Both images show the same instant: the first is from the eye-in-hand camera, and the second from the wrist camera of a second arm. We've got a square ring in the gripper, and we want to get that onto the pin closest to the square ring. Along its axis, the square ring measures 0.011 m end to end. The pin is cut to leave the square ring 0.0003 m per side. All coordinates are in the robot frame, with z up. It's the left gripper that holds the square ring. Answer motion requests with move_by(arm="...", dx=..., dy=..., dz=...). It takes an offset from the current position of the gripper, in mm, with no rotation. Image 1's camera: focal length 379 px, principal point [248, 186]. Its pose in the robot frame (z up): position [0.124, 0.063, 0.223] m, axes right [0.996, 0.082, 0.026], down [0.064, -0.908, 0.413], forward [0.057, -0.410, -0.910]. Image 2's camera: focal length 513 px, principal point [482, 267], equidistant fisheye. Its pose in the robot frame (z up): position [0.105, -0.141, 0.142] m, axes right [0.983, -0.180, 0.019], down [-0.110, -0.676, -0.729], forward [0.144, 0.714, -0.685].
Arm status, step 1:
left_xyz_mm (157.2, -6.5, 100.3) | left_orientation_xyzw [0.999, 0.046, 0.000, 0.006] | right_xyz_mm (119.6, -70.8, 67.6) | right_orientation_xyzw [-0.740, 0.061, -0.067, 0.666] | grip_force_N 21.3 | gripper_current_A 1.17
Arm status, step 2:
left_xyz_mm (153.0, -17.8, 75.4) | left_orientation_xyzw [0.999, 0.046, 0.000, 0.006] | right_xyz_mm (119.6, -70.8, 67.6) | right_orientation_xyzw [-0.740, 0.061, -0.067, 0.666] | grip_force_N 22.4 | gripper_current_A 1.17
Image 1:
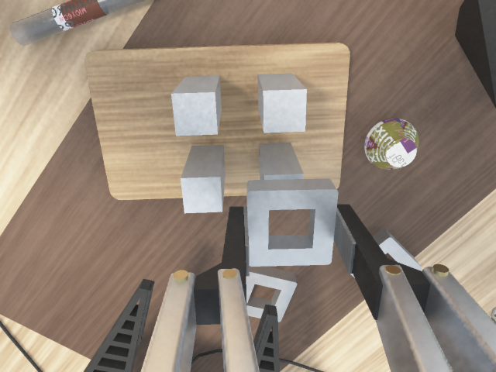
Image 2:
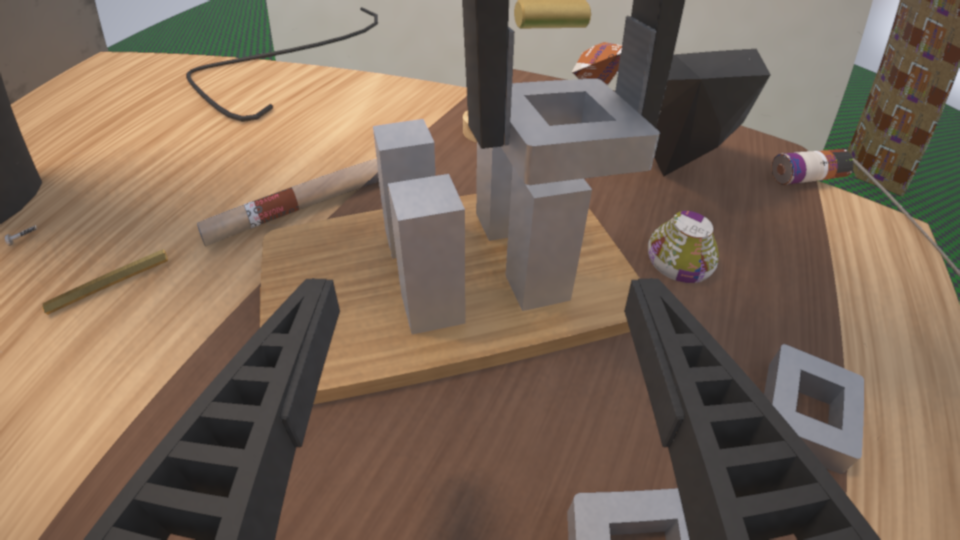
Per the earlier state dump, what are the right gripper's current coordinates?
(119.6, -70.8, 67.6)
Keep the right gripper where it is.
move_by(arm="right", dx=0.0, dy=0.0, dz=0.0)
